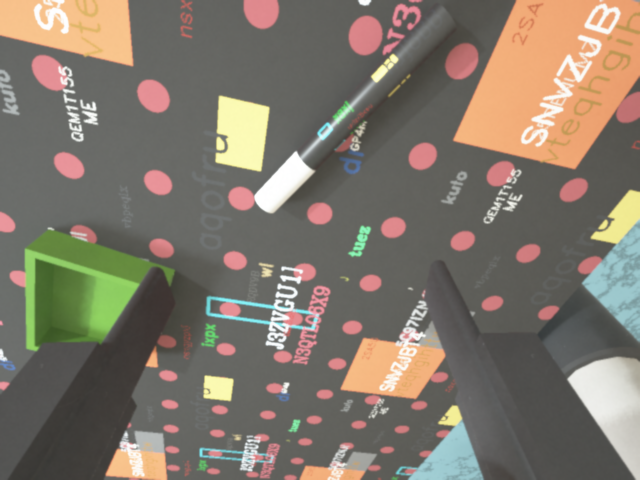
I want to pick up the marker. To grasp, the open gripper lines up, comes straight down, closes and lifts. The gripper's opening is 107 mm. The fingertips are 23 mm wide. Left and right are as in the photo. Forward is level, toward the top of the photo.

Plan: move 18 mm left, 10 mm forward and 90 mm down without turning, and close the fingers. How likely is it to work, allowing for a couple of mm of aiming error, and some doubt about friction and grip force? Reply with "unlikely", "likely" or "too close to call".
likely

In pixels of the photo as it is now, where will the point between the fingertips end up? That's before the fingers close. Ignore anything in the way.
(275, 175)
